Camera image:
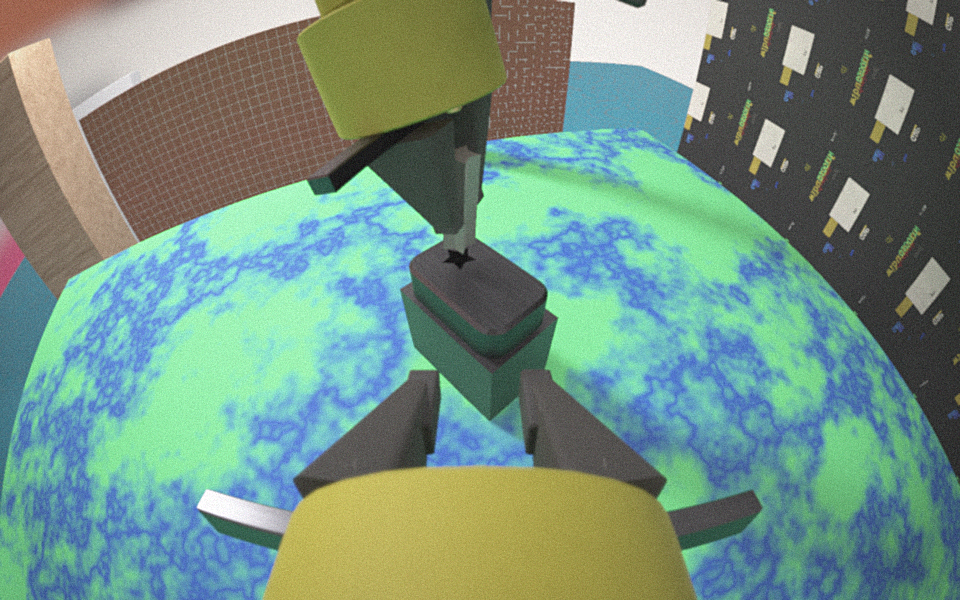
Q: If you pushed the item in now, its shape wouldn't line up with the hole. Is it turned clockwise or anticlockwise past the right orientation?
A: It's turned anticlockwise past it.
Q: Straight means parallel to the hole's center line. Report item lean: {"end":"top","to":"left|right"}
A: {"end":"top","to":"right"}
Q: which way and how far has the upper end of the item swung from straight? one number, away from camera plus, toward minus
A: -3°
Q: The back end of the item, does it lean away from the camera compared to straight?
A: No
